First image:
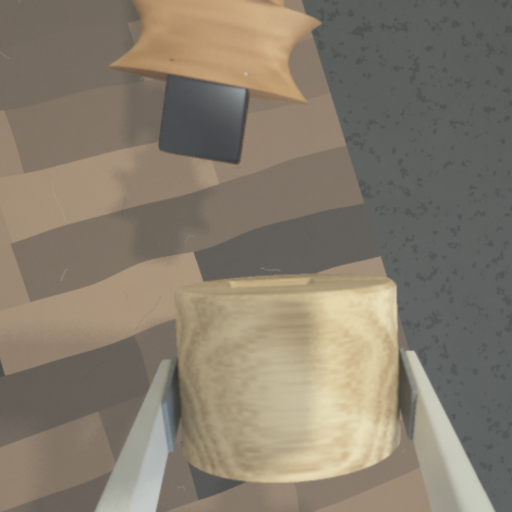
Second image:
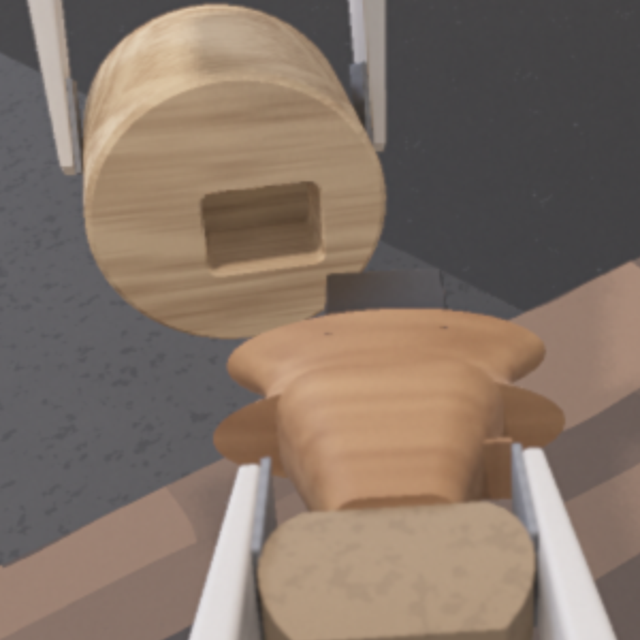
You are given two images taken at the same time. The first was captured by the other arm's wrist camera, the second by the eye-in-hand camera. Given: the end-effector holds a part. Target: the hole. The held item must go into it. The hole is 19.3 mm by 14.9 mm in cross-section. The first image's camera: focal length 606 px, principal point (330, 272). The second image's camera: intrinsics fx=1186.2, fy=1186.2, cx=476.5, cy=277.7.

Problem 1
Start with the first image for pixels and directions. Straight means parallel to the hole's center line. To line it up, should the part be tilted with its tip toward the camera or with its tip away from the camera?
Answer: Tilt it 4.7° with its tip toward the camera.

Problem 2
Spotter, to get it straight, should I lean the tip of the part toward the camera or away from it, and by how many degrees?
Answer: Toward the camera, 4.7°

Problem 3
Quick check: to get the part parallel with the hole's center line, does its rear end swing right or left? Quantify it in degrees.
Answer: left, 10.9°

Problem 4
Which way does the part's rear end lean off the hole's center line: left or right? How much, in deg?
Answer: right, 10.9°

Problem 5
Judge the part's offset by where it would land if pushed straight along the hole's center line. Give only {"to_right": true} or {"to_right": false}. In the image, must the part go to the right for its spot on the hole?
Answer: {"to_right": true}

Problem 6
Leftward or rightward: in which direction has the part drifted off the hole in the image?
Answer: Leftward
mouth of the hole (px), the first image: (270, 282)
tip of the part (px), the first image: (200, 158)
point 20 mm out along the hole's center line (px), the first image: (266, 194)
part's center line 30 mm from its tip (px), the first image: (219, 19)
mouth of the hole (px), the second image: (264, 229)
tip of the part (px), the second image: (385, 306)
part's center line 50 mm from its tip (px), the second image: (395, 514)
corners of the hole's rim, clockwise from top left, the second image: (200, 195), (319, 182), (324, 260), (210, 275)
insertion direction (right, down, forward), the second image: [-0.28, -0.49, 0.83]
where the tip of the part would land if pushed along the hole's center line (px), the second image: (349, 220)
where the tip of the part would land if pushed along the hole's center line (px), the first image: (207, 285)

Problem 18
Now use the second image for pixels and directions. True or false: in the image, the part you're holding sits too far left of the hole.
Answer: False

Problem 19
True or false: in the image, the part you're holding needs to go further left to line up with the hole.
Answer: True

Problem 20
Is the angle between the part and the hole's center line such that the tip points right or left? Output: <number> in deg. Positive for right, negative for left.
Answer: 9.8

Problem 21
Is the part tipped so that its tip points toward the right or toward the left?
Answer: Its tip points toward the right.
